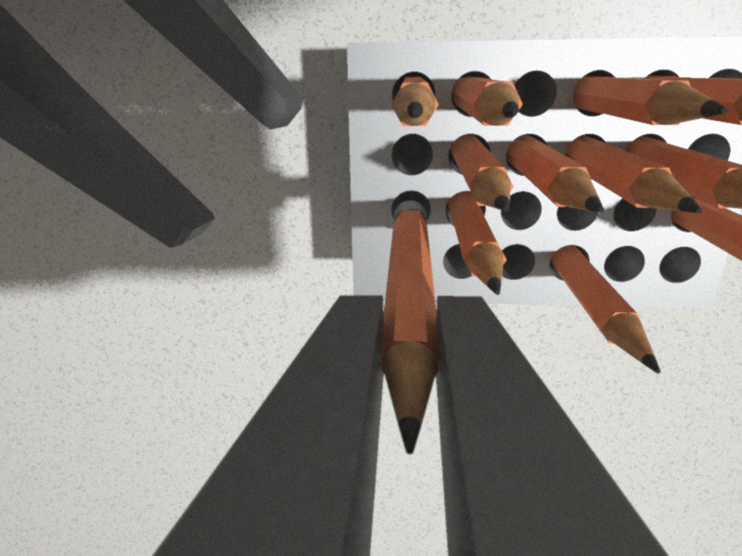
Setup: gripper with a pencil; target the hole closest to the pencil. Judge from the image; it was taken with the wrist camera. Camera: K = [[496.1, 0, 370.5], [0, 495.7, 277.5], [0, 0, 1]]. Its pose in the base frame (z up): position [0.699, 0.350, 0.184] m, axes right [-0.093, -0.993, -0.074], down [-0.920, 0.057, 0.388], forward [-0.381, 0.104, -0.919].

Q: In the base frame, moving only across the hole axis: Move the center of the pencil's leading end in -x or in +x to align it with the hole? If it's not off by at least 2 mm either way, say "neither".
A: neither
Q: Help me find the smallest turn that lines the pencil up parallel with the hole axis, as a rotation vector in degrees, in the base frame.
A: [0, 0, 0]
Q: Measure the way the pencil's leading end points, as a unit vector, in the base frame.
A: [0.00, 0.00, -1.00]
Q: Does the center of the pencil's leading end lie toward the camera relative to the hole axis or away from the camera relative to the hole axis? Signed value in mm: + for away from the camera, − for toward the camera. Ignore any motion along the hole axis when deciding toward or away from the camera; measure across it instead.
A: +1.0
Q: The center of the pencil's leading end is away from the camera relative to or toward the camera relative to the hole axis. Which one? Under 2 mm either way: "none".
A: none
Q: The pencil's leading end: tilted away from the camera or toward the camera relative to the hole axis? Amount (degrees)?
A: 0°
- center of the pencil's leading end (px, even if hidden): (410, 215)
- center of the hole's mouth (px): (410, 209)
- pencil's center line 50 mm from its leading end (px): (410, 283)
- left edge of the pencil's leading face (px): (397, 215)
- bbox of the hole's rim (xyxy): [391, 190, 430, 228]
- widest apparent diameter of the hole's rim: 40 px
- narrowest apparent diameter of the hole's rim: 38 px
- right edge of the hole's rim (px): (430, 209)
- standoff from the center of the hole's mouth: 2.3 mm
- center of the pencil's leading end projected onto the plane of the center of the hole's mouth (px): (410, 213)
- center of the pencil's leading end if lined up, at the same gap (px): (410, 211)
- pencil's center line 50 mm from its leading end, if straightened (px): (409, 283)
